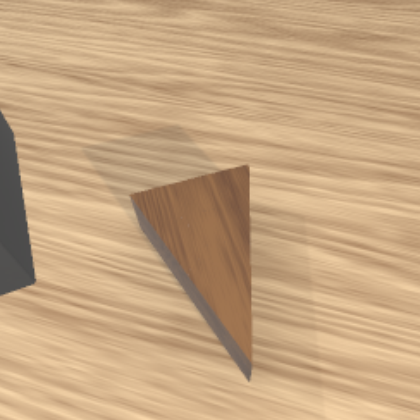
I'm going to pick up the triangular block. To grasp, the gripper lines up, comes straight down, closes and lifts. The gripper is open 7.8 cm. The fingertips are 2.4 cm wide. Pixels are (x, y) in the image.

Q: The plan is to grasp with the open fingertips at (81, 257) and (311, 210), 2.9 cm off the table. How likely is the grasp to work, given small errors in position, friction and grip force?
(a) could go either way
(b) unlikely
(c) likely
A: b
